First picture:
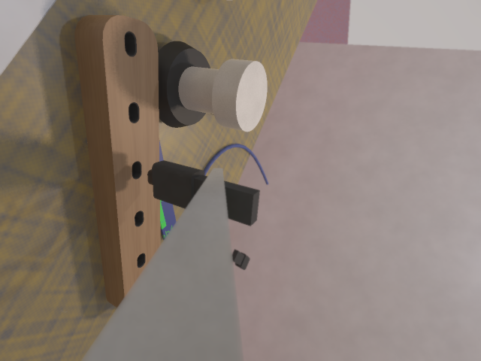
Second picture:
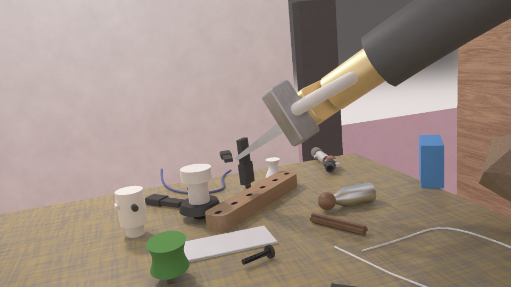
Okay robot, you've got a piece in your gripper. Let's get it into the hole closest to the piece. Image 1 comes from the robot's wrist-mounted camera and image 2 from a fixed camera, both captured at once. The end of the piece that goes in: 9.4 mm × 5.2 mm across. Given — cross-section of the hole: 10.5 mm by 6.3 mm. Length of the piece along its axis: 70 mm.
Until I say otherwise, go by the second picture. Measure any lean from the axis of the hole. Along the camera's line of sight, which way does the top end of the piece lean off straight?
Toward the camera
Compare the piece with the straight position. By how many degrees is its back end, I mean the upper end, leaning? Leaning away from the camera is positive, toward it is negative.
-2°
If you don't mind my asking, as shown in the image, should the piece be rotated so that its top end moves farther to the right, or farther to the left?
Its top end should move 2° farther to the right.
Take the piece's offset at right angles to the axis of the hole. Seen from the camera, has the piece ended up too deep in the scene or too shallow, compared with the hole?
Too deep
